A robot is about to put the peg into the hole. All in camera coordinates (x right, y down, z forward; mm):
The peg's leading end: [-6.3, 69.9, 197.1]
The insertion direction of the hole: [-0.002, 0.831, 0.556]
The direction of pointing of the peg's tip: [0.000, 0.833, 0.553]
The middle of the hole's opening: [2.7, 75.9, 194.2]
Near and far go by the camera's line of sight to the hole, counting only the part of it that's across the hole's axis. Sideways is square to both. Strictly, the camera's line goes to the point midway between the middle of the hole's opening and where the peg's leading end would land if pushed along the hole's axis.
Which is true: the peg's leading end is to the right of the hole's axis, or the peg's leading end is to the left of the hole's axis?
left
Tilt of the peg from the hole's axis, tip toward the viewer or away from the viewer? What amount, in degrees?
0°
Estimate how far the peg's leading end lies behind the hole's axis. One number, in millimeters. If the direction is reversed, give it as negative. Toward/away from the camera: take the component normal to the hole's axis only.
5.9
